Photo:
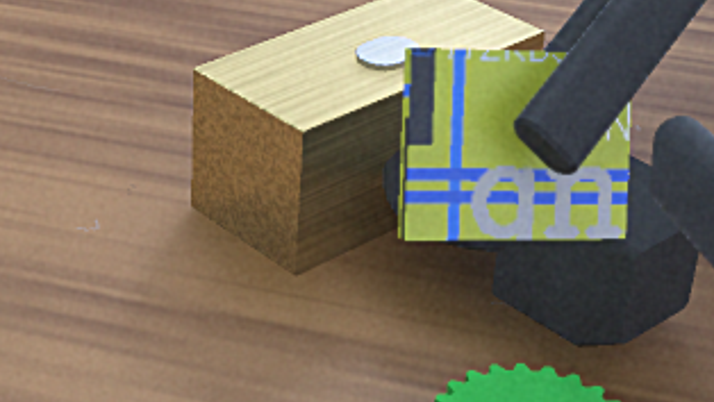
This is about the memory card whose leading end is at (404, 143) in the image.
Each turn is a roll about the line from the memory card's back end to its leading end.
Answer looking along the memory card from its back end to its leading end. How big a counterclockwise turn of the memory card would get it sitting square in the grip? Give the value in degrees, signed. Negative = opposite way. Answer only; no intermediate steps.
-16

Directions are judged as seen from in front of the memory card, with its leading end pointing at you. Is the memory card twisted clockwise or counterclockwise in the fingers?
Clockwise

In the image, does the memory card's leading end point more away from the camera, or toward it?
Toward

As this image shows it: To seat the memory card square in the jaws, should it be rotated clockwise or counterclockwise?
Counterclockwise

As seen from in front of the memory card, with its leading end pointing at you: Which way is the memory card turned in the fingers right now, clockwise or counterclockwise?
Clockwise
